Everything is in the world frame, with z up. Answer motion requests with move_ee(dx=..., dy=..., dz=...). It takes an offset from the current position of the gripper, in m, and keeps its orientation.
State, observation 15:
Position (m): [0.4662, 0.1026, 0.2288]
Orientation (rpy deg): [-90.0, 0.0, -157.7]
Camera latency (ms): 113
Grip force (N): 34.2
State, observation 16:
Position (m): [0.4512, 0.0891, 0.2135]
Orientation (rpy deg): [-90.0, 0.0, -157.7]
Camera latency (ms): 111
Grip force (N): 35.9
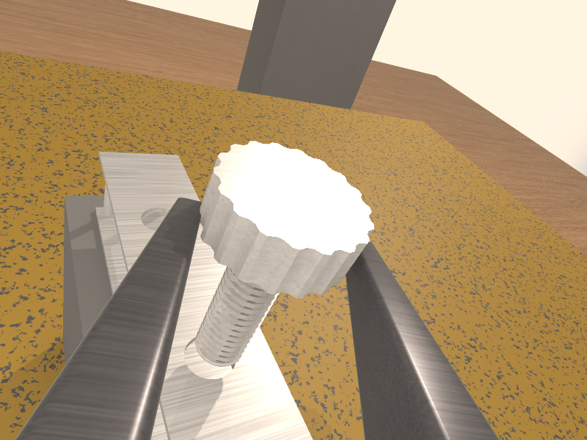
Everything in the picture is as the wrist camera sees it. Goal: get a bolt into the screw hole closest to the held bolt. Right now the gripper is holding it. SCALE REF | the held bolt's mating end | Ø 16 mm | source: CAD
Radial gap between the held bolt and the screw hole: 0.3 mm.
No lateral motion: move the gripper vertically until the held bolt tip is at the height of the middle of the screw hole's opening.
move_ee(dx=0.0000, dy=0.0000, dz=-0.0068)

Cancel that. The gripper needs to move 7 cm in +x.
move_ee(dx=0.0700, dy=0.0000, dz=0.0000)
